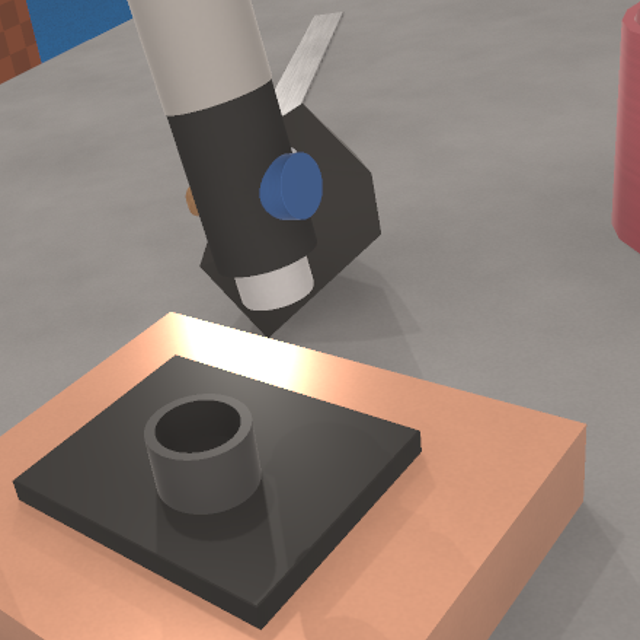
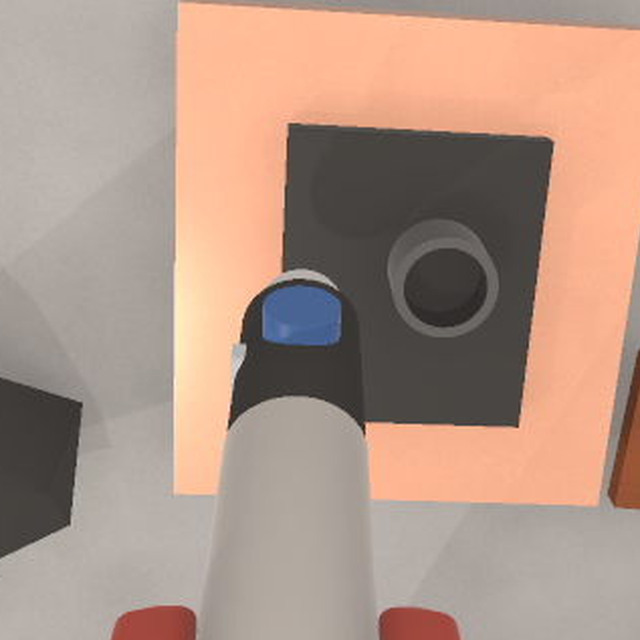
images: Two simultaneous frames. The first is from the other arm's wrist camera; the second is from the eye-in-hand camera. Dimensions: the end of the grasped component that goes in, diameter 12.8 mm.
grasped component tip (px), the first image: [278, 294]
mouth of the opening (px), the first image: [197, 425]
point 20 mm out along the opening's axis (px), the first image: [176, 323]
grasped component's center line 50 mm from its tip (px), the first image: [191, 9]
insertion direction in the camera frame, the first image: [0.22, 0.85, 0.48]
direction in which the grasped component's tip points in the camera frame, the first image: [0.34, 0.88, 0.34]
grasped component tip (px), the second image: [301, 303]
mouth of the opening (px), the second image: [445, 288]
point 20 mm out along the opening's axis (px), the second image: [463, 333]
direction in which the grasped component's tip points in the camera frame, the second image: [-0.03, -0.47, 0.88]
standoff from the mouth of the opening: 12.2 mm
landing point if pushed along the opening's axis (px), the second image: [302, 277]
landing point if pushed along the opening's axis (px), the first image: [287, 353]
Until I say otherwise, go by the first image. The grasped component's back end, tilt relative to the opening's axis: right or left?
left
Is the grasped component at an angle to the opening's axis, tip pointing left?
no
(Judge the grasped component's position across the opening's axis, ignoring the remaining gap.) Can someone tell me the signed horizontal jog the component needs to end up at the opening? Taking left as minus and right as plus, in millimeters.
-17.3 mm
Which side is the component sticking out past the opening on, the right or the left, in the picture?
right
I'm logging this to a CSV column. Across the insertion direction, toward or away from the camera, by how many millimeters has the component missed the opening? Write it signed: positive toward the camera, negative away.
-17.5
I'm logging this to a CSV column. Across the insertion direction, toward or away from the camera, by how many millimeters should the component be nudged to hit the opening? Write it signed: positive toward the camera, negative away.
17.5
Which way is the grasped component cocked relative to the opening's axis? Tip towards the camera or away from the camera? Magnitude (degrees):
towards, 8 deg
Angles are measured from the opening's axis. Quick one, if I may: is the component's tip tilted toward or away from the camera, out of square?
Toward
